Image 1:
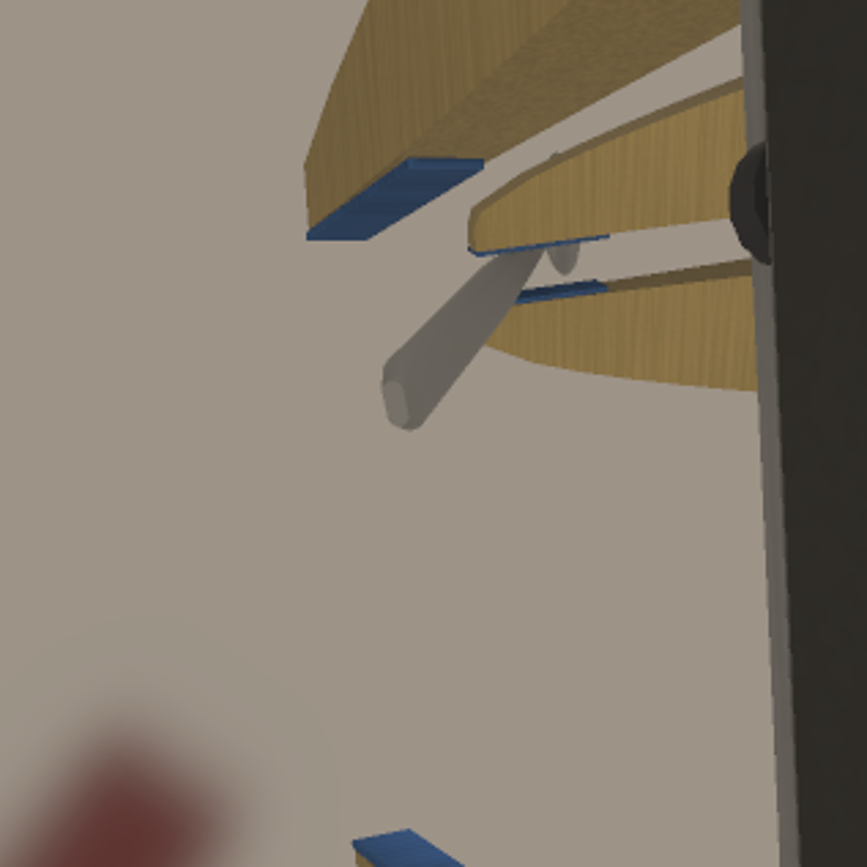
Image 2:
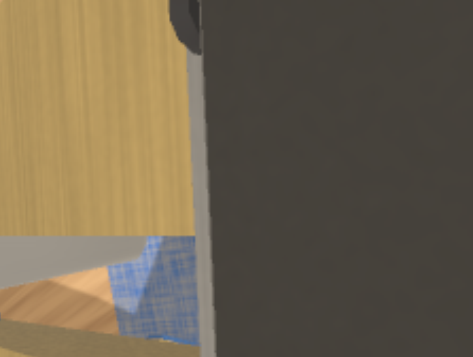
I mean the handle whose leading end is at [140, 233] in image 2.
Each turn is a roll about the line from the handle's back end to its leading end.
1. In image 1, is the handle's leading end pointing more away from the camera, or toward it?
toward

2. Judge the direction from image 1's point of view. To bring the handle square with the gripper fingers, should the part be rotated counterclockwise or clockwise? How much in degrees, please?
clockwise, 8°

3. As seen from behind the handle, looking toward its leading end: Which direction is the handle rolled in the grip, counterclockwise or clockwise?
clockwise

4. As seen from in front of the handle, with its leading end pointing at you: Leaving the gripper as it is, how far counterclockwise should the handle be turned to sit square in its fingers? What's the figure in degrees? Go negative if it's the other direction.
-8
